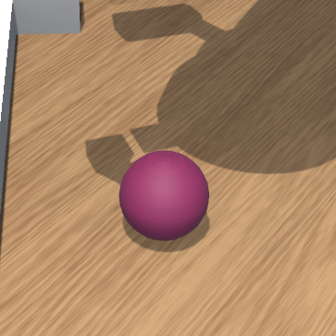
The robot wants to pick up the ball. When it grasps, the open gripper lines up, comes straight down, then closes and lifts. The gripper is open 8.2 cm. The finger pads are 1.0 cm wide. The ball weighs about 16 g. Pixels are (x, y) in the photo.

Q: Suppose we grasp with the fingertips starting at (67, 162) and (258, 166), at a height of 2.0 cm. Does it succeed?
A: No
